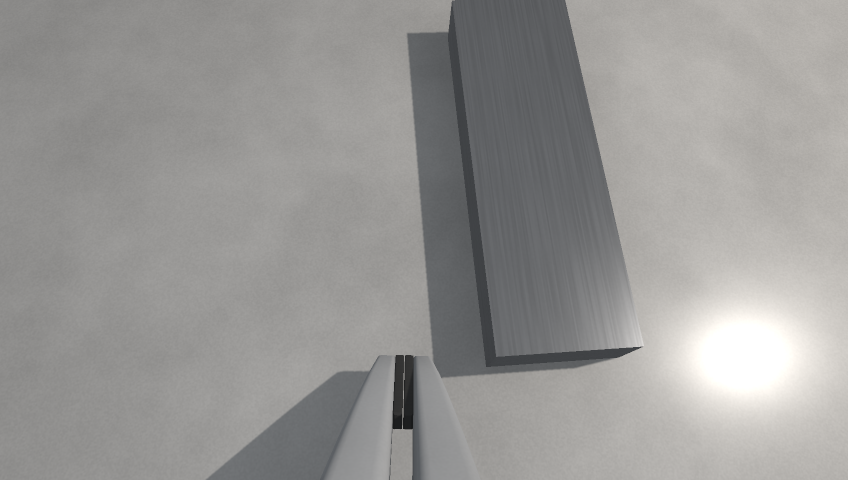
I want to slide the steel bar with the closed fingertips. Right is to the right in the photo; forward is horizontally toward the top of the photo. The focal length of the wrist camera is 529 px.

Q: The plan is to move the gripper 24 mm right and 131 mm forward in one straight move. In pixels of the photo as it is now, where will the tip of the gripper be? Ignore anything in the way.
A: [472, 16]

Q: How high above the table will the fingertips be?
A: 12 mm

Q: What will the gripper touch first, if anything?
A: The steel bar
